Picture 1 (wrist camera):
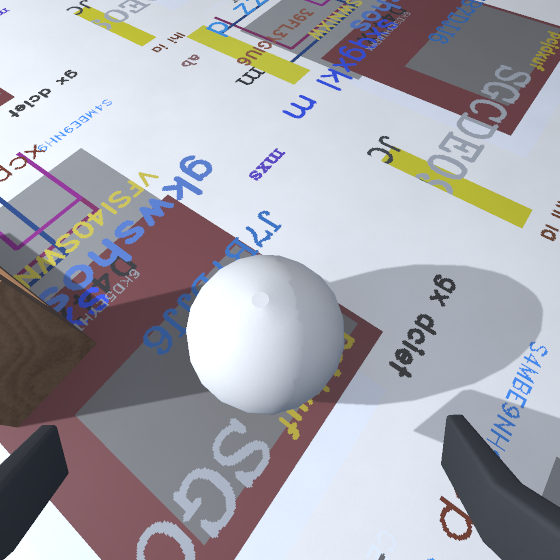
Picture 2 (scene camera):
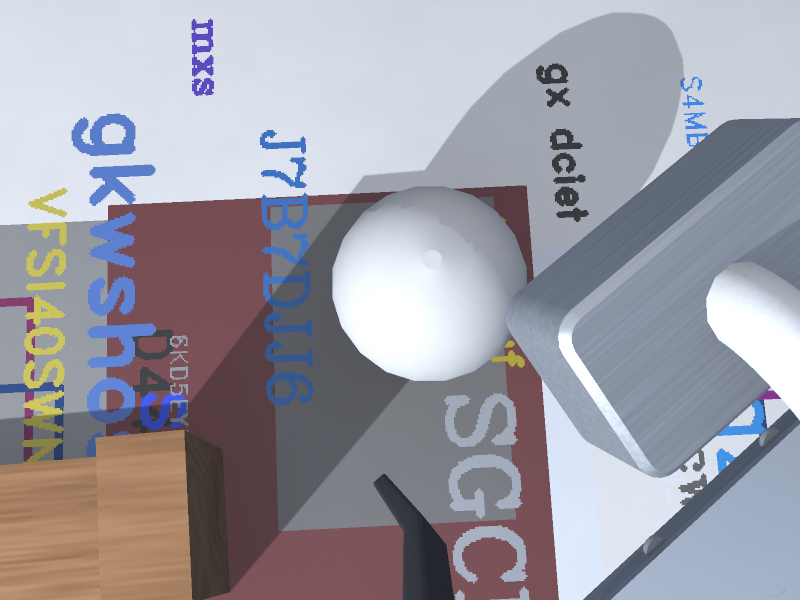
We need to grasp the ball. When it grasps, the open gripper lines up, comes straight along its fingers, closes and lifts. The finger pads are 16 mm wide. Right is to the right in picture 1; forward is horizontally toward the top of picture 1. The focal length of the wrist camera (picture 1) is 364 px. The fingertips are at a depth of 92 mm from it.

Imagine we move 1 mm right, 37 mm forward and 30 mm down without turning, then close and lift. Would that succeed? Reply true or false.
true

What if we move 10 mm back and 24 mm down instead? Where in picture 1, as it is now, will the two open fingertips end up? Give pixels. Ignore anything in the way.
[100, 491] and [421, 484]

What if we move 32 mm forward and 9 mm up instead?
[76, 319] and [431, 309]

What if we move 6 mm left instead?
[41, 449] and [421, 440]

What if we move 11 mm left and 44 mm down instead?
[99, 456] and [366, 450]

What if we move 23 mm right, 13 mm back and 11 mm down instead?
[156, 505] and [526, 497]

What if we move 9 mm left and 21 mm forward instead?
[51, 369] and [394, 360]
